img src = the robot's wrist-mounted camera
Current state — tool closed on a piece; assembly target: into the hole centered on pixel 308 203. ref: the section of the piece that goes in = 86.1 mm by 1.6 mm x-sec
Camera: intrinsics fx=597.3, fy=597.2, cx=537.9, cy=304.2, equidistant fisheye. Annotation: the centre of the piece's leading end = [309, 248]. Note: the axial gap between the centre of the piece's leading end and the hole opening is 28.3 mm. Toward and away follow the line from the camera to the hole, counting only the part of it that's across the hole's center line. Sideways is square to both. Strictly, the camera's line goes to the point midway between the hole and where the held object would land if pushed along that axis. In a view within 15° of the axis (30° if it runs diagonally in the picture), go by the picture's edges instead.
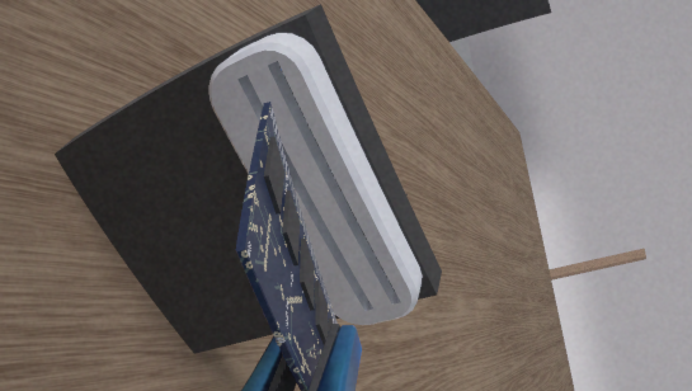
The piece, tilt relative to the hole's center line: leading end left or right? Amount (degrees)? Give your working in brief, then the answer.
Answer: Leading end at [309, 248]
30 mm back along its center line: [310, 335]
If it were straight, that would be at [271, 327]
The difference has a component of 38.2 px right
At about 4.41 px/mm, that's 38.2 / 4.41 = 8.7 mm
Its rear end leans asin(8.7 / 30) = 17° that way, so its leading end points left
So: left, 17 degrees

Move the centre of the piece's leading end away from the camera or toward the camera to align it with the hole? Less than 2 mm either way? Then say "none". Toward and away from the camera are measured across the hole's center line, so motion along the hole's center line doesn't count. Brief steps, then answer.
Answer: Leading end at [309, 248], hole at [308, 203]
Gap along the axis ≈ 28.3 mm
Pushed straight in, it lands at [338, 193]
Its miss has a component of 23.7 px toward the camera
Scale that way ≈ 2.73 px/mm
Offset = 23.7 / 2.73 = 8.7 mm
So: away

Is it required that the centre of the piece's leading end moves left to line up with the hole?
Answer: yes

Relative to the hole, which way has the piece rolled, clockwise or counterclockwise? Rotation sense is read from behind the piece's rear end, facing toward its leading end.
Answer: clockwise
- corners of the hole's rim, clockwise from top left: [238, 80], [247, 75], [373, 308], [364, 310]
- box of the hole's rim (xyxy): [238, 75, 373, 310]
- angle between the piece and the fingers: 17 degrees
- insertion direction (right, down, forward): [0.00, -0.65, 0.76]
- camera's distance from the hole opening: 18.6 cm
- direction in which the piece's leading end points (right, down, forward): [-0.27, -0.71, 0.65]
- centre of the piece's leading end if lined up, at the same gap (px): [277, 259]
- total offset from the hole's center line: 10.8 mm
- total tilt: 17 degrees
